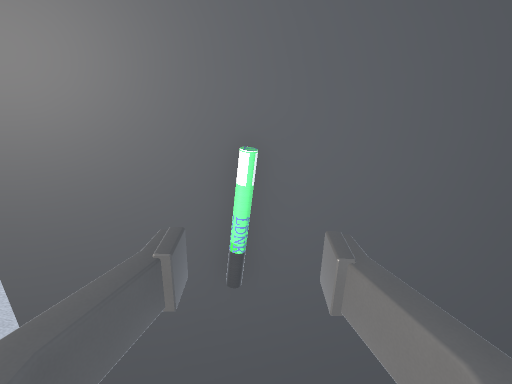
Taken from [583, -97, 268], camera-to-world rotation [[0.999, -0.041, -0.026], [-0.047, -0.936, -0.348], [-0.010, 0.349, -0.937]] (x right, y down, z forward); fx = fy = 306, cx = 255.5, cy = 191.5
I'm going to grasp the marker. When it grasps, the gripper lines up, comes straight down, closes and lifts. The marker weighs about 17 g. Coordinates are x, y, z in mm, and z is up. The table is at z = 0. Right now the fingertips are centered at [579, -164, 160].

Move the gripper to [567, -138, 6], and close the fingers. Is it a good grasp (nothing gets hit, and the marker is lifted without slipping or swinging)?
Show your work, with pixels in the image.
Open fingertips: [210, 129] and [274, 130]
Their height above the table: 6 mm
Way in: clear.
Between the pads: nothing. They close 4 mm to the side of it.
Answer: No.
